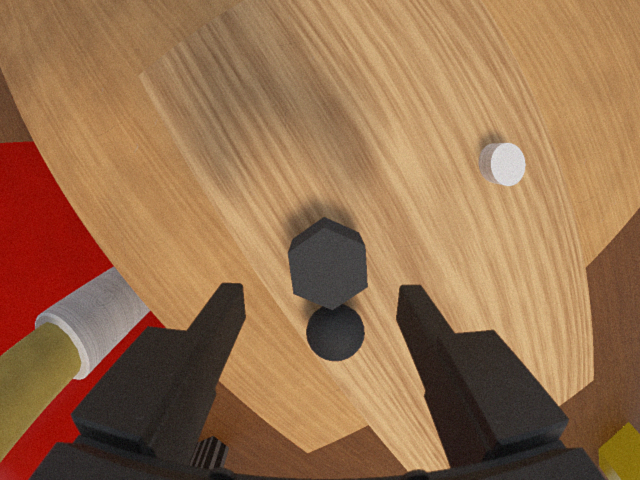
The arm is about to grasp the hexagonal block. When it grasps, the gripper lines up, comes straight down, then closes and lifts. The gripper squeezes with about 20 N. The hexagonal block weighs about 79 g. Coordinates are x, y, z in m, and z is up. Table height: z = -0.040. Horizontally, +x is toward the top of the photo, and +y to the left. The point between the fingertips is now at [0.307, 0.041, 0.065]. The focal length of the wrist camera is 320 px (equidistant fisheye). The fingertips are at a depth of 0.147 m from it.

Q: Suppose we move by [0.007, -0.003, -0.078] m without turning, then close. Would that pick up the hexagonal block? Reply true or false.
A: true

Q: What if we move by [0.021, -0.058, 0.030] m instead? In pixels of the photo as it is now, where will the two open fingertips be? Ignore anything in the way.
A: [381, 285] and [541, 279]

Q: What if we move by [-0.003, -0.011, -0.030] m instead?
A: [277, 283] and [404, 283]
